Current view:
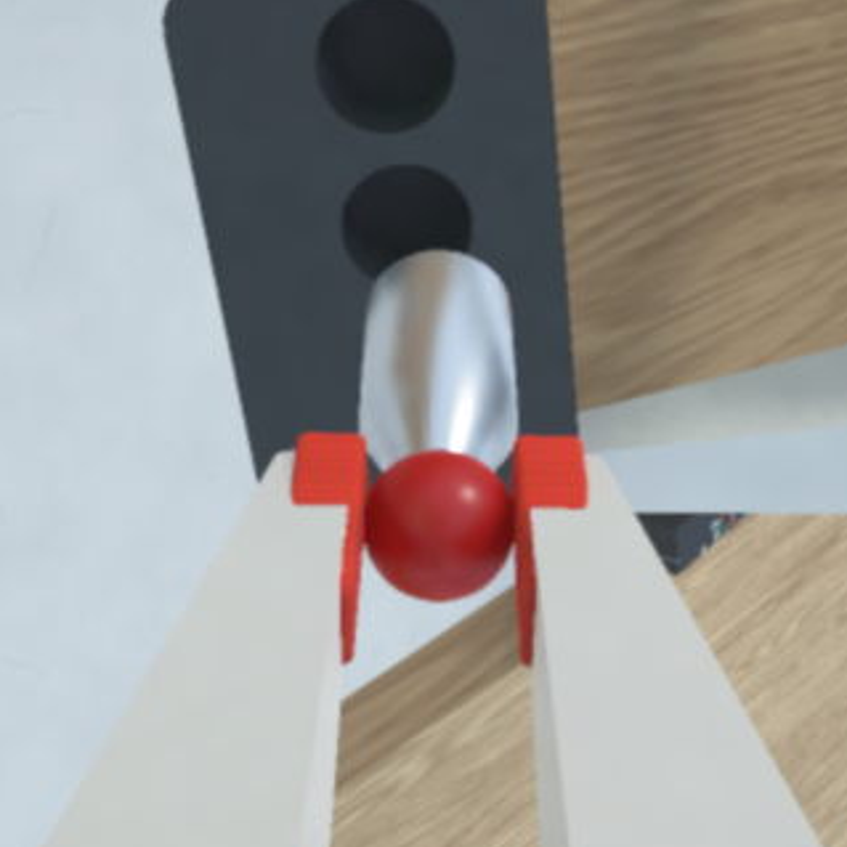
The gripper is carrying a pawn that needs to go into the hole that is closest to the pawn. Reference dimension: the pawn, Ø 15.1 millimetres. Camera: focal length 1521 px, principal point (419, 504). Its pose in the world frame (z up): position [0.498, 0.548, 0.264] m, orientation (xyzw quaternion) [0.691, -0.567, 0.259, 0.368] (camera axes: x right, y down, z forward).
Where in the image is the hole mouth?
(406, 227)
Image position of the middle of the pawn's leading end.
(438, 310)
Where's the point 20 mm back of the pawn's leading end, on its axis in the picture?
(438, 425)
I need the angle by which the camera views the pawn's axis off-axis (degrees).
33
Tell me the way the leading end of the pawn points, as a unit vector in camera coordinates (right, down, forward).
[0.01, -0.64, 0.76]
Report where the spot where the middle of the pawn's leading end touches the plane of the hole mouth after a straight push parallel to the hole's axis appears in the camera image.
(440, 203)
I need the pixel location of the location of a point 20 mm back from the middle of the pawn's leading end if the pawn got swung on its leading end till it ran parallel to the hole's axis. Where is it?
(436, 402)
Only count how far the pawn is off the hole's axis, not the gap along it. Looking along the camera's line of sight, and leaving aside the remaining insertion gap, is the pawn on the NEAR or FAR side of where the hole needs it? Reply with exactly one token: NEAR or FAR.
NEAR
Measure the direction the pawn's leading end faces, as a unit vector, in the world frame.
[0.58, -0.56, -0.59]
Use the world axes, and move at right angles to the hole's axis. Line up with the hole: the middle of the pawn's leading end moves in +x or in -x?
-x
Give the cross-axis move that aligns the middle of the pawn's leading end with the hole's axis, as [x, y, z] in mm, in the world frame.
[-3.6, 0.7, -3.7]
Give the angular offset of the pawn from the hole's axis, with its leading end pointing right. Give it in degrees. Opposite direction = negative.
-1
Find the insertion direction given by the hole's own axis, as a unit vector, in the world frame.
[0.48, -0.64, -0.60]
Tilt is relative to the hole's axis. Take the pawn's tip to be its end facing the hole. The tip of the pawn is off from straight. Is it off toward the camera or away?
toward
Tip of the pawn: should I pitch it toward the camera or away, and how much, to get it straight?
Away, 7°
